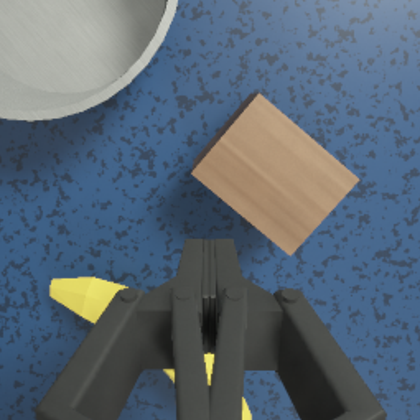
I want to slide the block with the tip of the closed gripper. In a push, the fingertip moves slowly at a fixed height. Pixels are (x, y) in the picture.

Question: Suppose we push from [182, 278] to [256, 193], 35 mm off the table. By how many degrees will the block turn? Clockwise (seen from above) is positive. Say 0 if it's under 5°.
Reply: 0
